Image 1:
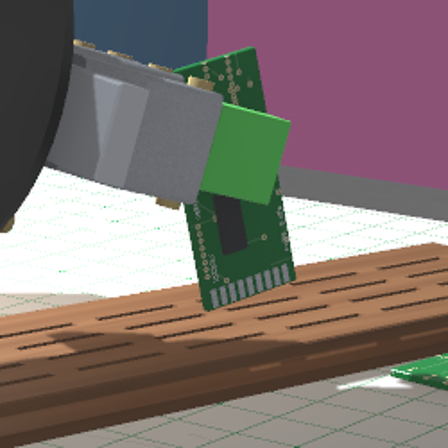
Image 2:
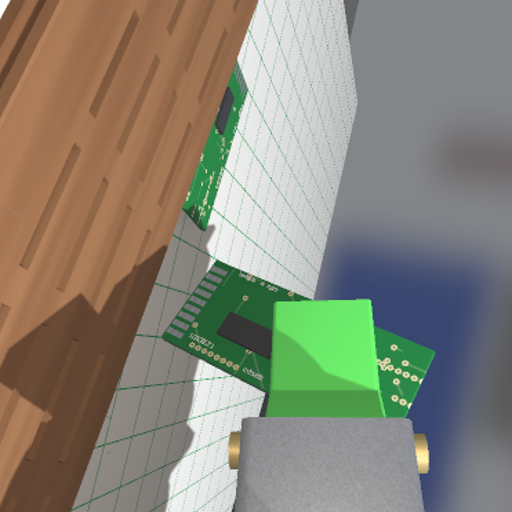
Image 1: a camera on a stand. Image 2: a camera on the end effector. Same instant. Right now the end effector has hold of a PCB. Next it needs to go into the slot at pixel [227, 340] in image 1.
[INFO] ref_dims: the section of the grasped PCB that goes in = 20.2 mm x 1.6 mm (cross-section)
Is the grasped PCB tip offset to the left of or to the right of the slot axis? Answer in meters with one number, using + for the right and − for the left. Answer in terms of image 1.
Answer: 0.0044
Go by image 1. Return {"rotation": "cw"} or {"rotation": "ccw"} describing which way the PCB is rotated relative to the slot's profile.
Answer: {"rotation": "cw"}
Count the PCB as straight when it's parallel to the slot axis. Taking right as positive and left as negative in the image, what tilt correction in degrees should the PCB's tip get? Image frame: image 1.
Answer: -11°
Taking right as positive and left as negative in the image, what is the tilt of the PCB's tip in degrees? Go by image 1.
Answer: 11°
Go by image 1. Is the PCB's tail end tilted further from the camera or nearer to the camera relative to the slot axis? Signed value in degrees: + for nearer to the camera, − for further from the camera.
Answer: 6
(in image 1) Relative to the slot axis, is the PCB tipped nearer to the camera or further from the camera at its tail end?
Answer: nearer
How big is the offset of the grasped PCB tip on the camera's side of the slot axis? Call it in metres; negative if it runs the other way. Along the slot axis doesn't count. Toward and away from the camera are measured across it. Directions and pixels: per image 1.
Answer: 0.0051
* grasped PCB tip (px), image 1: [250, 295]
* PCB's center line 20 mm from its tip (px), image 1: [232, 197]
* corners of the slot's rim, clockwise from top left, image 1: [183, 347], [262, 331], [269, 333], [190, 349]
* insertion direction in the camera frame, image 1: [-0.03, 0.97, 0.22]
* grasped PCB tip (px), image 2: [190, 298]
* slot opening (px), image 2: [132, 276]
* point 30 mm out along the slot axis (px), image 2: [276, 307]
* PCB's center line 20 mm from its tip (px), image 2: [274, 337]
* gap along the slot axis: 0.0104 m
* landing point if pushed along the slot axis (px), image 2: [145, 288]
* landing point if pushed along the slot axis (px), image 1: [249, 347]
